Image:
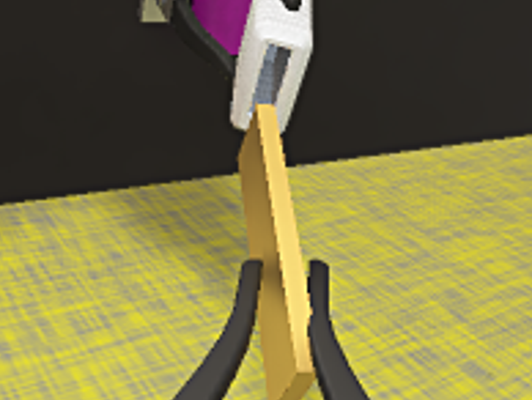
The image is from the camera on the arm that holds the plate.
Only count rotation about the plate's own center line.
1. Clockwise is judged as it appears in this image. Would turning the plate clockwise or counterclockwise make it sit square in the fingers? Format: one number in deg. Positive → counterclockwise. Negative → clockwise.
+18

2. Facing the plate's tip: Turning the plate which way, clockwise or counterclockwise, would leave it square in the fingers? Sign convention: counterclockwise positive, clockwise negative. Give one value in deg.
-18
